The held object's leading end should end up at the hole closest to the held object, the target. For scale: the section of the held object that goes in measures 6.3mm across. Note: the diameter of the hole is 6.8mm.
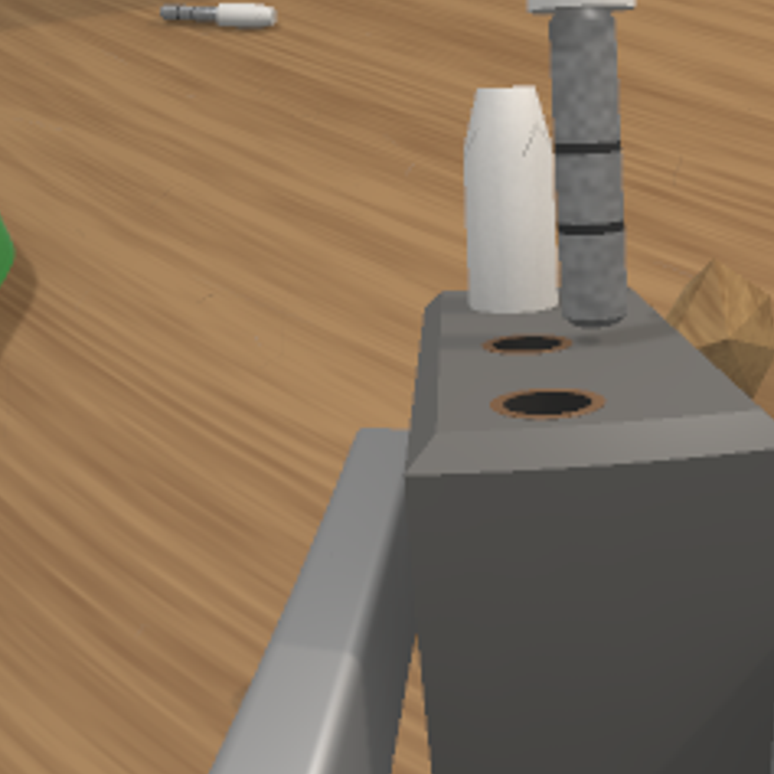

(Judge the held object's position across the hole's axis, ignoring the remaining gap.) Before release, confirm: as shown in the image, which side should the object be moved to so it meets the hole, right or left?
Left
